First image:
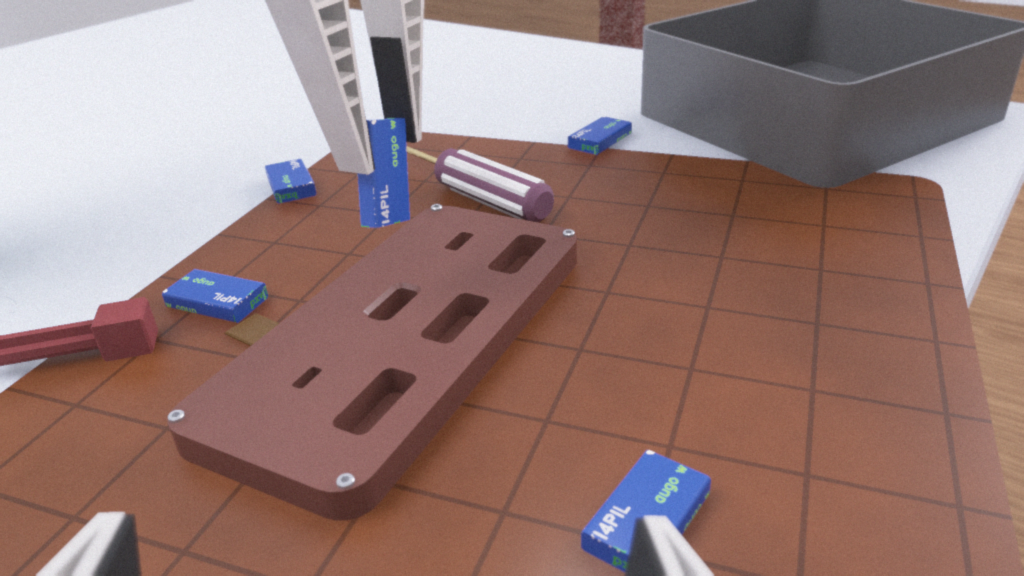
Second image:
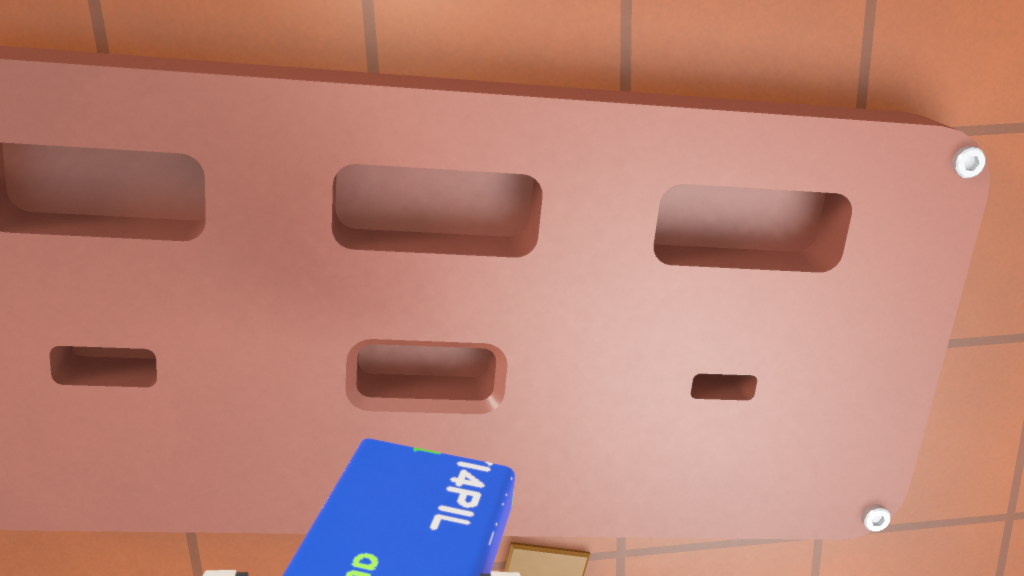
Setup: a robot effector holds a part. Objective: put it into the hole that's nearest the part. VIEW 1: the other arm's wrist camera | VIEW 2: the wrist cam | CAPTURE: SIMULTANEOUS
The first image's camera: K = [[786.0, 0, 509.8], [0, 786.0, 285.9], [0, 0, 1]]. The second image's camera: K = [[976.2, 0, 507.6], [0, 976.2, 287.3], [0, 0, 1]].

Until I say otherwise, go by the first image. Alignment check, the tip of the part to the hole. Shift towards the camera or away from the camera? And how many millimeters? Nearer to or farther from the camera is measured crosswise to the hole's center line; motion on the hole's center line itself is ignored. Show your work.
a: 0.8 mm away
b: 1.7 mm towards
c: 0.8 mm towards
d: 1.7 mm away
The first image: tip at (386, 223), hole at (392, 300)
The second image: tip at (435, 475), hole at (426, 377)
Let g be the gap along the axis, d the offset away from the first image's camera, and s the offset to the right in the first image
s ≈ 2.1 mm
In the first image it looks 29.1 mm out along the axis: 0.84 g + 0.54 d = 29.1
In the second image it looks 0.3 mm across the axis (right is positive): -0.85 d - 0.53 s = 0.3
Solving: g = 35.7 mm, d = -1.7 mm
Final answer: d
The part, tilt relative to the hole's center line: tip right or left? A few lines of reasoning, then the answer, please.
Tip at (386, 223)
30 mm back along its center line: (381, 141)
If it were straight, that would be at (374, 147)
The difference has a component of 7.9 px right
At about 2.81 px/mm, that's 7.9 / 2.81 = 2.8 mm
Its back end leans asin(2.8 / 30) = 5° that way, so its tip points left
Final answer: Left
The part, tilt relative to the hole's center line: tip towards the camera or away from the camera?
Towards
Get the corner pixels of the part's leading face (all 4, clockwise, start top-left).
(359, 226), (394, 218), (411, 219), (376, 227)
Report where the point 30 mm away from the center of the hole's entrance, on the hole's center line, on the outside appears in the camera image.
(382, 234)
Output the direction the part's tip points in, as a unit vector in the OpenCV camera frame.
[0.02, 0.97, 0.23]
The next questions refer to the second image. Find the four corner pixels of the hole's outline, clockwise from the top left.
(357, 348), (498, 353), (493, 405), (355, 401)
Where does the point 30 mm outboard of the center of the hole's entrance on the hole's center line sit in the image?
(433, 471)
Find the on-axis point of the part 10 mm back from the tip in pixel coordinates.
(414, 523)
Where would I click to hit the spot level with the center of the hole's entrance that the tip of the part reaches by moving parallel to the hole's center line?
(427, 362)
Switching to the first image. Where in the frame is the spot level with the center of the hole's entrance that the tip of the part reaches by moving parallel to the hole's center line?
(398, 302)
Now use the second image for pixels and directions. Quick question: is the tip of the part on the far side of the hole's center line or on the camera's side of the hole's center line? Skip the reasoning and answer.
Camera's side
